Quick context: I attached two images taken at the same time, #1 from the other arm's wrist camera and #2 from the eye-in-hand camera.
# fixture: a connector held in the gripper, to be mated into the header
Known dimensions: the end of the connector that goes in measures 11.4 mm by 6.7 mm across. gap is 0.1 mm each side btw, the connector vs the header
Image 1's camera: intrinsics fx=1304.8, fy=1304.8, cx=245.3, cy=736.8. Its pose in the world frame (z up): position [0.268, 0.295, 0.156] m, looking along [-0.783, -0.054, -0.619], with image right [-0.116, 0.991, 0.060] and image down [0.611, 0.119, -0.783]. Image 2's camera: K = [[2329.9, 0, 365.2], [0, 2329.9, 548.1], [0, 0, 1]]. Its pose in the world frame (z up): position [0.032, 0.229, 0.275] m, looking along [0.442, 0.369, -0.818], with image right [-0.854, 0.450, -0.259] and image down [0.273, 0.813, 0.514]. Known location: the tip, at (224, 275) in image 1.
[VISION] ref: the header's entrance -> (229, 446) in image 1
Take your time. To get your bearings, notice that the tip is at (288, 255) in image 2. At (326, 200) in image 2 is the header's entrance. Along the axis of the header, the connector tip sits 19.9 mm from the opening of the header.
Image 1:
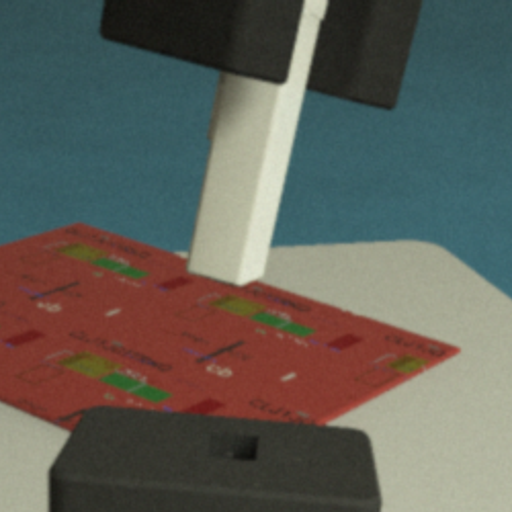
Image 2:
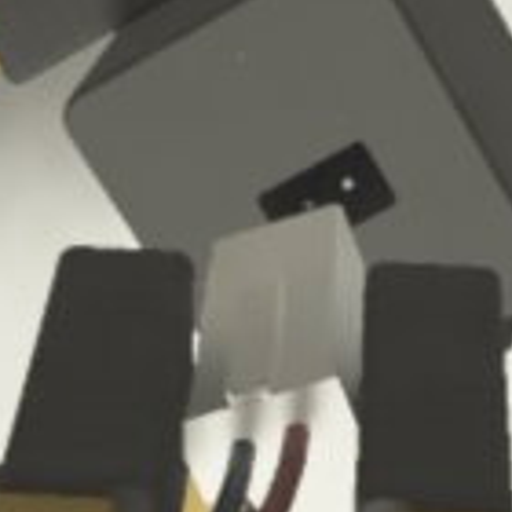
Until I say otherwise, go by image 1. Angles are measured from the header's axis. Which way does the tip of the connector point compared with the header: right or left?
Left
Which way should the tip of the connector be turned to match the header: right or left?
Right
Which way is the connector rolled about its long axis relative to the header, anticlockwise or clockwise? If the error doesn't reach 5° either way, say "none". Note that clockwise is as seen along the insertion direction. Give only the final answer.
clockwise
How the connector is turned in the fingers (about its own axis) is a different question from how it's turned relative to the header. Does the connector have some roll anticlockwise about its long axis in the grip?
yes
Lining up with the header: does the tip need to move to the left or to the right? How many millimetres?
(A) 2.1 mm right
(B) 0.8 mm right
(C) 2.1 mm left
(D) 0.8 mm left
A
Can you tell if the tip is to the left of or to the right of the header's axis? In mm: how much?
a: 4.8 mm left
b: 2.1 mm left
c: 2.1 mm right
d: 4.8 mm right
b
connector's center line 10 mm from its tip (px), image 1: (243, 184)
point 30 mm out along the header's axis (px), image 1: (249, 182)
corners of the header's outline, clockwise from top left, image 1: (204, 431), (258, 436), (256, 461), (198, 456)
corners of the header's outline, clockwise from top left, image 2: (253, 197), (361, 138), (400, 202), (292, 260)
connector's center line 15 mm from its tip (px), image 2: (280, 342)
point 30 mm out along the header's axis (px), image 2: (285, 320)
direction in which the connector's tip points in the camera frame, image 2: [0.02, -0.56, 0.83]
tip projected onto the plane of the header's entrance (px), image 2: (316, 180)
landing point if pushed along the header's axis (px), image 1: (212, 444)
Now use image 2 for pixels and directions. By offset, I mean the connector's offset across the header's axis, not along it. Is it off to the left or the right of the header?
left
